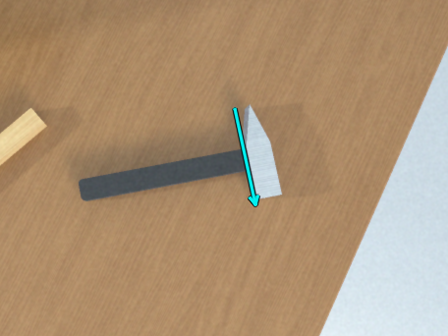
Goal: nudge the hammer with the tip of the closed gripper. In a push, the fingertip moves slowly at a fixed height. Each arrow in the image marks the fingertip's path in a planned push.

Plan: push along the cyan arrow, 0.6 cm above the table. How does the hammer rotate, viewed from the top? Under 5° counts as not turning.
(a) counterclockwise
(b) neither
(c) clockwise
a
